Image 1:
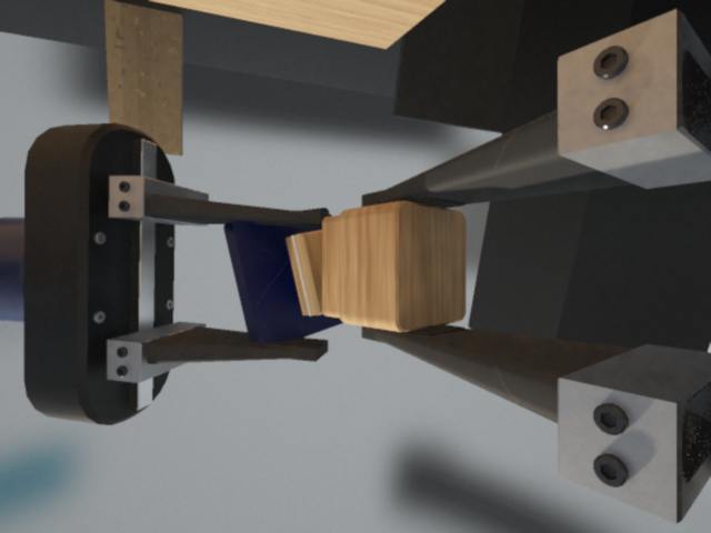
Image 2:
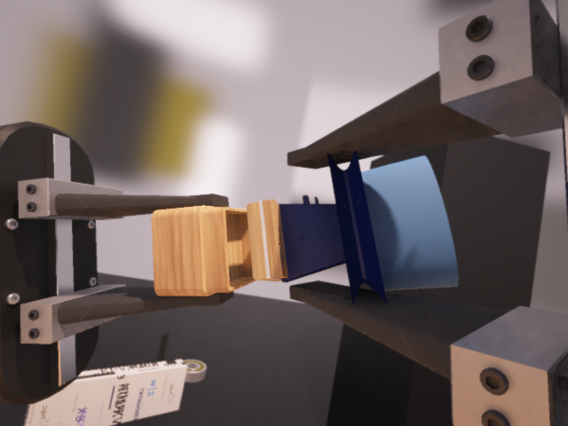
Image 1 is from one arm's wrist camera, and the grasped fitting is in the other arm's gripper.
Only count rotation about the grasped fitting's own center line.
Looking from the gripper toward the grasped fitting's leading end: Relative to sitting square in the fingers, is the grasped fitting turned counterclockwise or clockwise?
clockwise
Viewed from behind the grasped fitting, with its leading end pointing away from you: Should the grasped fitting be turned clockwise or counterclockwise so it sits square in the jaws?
counterclockwise
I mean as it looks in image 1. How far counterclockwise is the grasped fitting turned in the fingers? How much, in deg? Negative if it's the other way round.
+12
